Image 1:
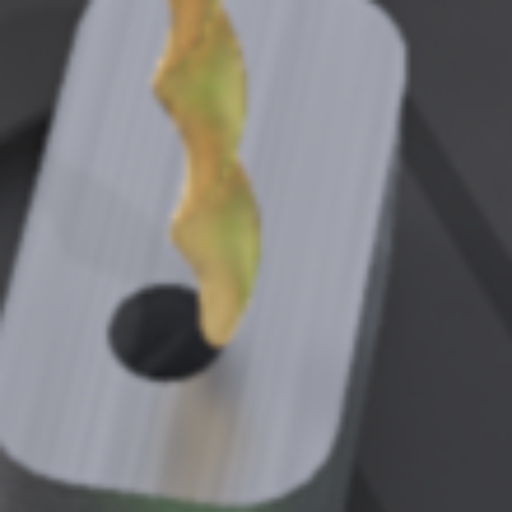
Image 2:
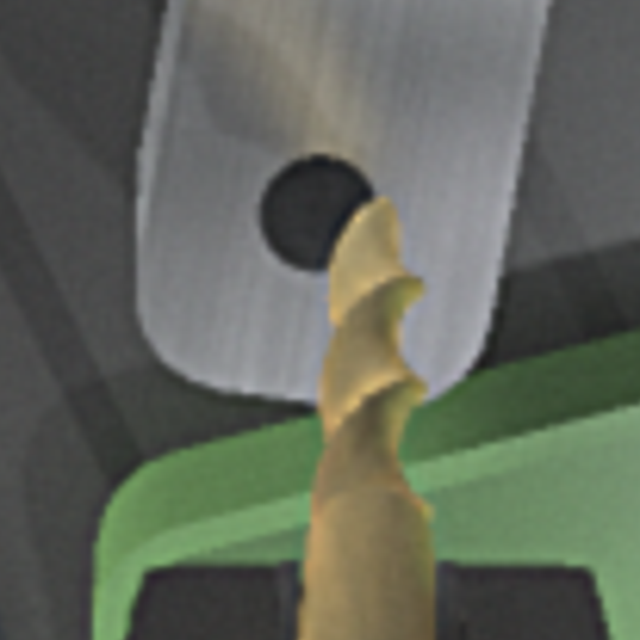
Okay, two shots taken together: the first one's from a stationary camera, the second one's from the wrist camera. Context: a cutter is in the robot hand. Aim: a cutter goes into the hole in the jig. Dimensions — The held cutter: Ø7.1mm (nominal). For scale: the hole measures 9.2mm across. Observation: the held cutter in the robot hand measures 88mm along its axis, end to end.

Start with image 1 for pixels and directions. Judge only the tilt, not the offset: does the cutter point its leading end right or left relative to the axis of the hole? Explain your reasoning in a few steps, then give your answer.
Leading end at (222, 307)
30 mm back along its center line: (196, 63)
If it were straight, that would be at (234, 63)
The difference has a component of 37.9 px left
At about 13.68 px/mm, that's 37.9 / 13.68 = 2.8 mm
Its back end leans asin(2.8 / 30) = 5° that way, so its leading end points right
Answer: Right
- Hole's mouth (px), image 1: (166, 332)
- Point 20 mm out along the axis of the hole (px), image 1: (172, 175)
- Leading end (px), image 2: (378, 242)
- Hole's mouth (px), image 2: (318, 213)
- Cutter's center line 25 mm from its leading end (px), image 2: (374, 376)
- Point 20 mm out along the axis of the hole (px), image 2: (335, 312)
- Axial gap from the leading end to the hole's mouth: 4.4 mm
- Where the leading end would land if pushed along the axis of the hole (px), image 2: (373, 222)
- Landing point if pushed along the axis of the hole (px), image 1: (220, 341)
